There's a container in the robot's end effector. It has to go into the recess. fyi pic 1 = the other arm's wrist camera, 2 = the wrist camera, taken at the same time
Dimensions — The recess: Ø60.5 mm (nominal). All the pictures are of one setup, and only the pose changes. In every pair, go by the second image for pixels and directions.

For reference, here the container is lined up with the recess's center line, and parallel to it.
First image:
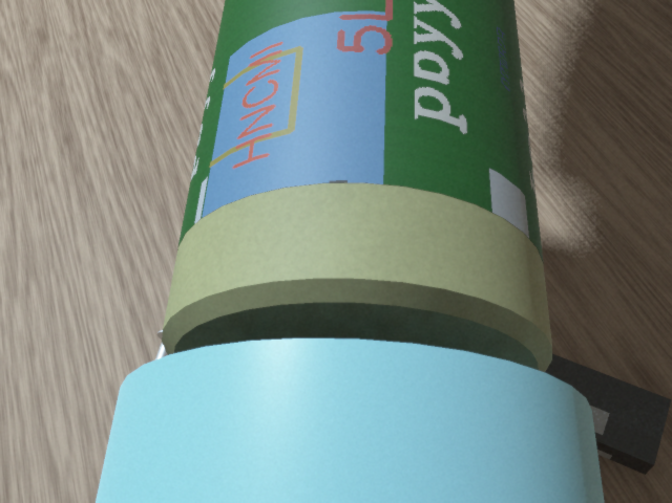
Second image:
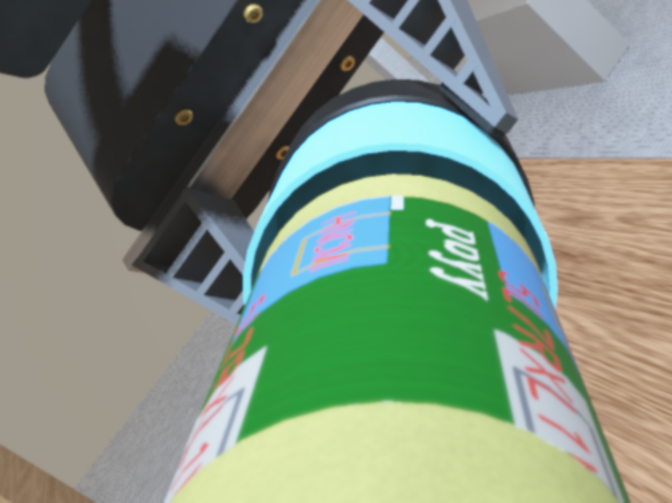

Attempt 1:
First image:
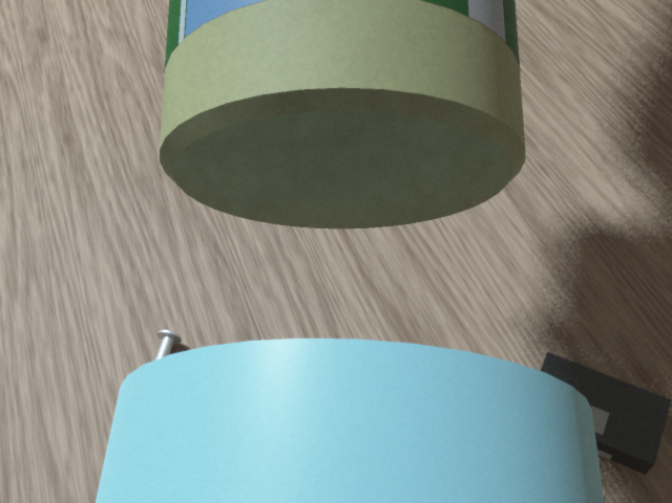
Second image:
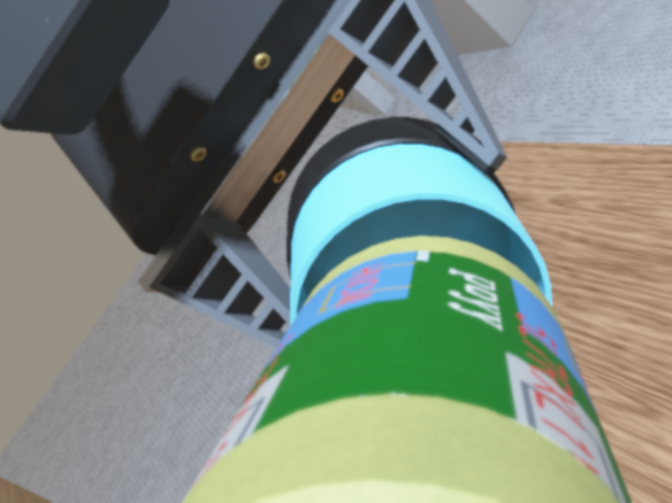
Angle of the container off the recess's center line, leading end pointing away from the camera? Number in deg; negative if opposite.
13
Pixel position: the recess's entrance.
(422, 316)
